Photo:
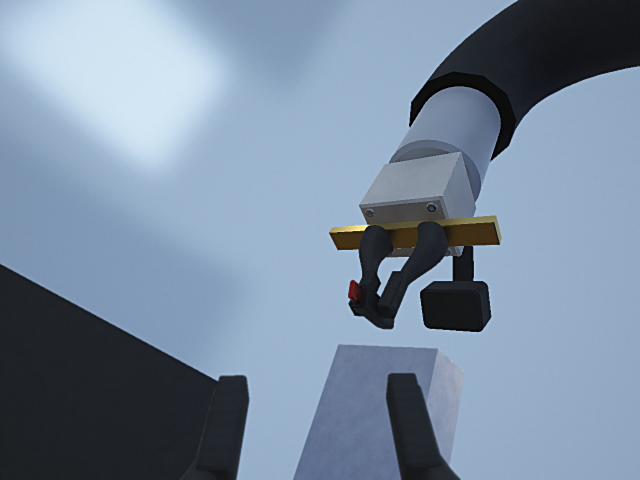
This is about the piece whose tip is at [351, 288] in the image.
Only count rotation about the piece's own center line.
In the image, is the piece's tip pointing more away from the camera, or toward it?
toward
